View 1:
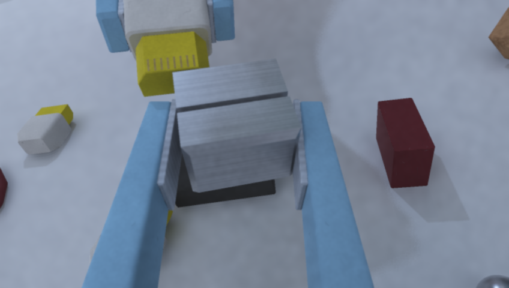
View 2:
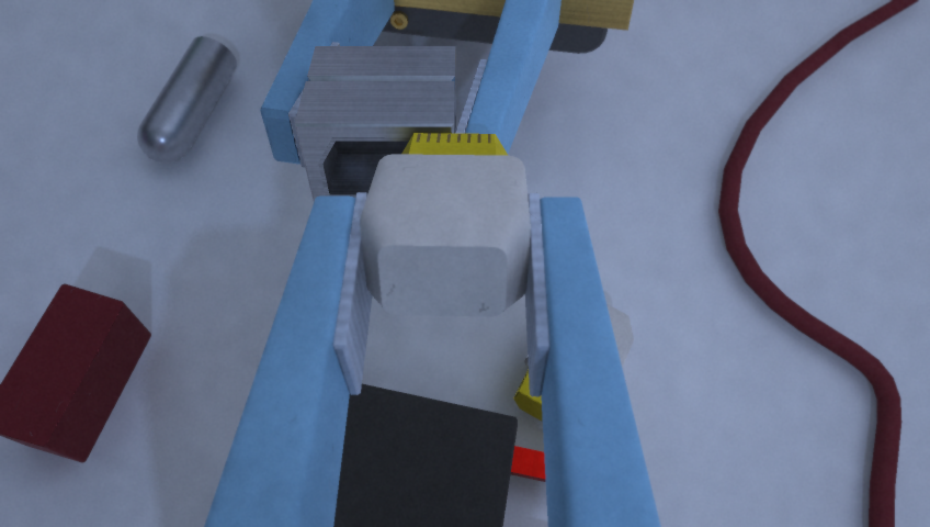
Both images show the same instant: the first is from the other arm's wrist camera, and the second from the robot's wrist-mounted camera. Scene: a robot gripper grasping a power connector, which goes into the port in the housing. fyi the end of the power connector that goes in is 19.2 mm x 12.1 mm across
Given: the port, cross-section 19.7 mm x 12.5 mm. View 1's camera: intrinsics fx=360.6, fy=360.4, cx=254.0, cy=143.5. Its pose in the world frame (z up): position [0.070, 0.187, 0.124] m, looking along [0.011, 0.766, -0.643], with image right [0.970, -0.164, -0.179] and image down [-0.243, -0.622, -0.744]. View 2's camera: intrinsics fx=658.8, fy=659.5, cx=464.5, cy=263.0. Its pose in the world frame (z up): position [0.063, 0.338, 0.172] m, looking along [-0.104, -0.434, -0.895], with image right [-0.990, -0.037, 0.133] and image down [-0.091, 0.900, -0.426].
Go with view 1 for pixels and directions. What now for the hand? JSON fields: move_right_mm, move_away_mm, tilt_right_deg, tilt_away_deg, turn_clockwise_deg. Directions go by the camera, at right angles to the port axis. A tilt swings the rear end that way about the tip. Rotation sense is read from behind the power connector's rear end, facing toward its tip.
{"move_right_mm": 13.4, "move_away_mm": 3.3, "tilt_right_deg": -2, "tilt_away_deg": 16, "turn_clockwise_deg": 0}
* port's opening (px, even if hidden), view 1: x=227, y=91
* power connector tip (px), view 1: x=175, y=82
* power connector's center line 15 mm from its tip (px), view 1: x=170, y=36
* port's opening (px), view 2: x=379, y=169
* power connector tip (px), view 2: x=455, y=166
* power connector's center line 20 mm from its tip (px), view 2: x=448, y=226
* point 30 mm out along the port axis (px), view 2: x=362, y=305
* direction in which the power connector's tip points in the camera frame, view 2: [0.03, -0.56, 0.83]
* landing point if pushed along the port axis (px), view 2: x=455, y=155
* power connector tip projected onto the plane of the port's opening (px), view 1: x=176, y=89
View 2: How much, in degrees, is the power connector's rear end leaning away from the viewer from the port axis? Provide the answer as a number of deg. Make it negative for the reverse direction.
-15
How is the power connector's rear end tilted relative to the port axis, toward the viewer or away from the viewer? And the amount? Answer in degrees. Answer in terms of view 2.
15° toward
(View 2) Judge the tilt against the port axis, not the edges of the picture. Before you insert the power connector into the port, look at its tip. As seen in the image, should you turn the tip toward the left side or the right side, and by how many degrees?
The left side, 3 degrees
